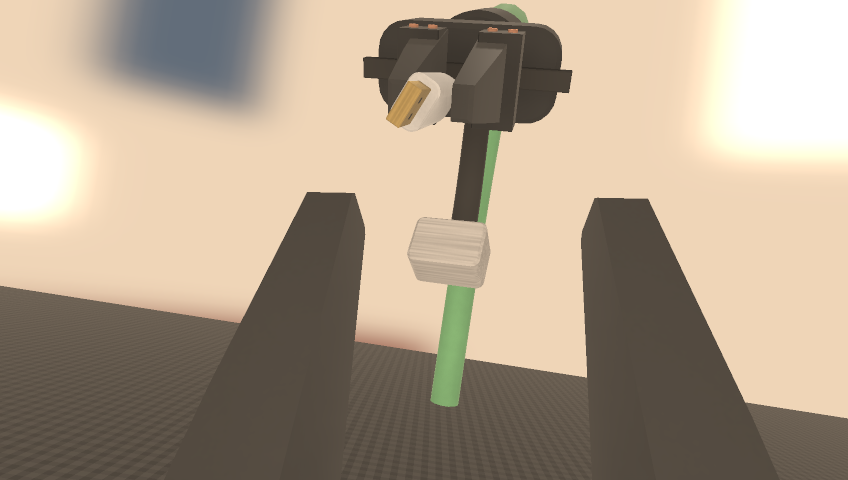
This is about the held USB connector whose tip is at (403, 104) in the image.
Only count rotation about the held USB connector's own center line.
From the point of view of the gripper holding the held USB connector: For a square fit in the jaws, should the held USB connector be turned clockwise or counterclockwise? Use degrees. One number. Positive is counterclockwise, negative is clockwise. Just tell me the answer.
-29
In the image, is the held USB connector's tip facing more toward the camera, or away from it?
toward
